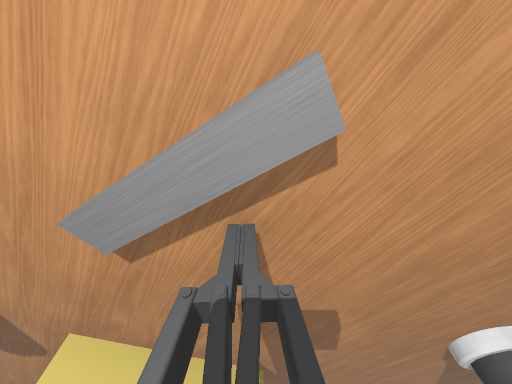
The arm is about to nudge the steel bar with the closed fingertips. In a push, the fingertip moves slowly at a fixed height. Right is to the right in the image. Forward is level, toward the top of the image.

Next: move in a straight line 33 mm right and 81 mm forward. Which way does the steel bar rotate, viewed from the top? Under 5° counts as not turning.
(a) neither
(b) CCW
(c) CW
b
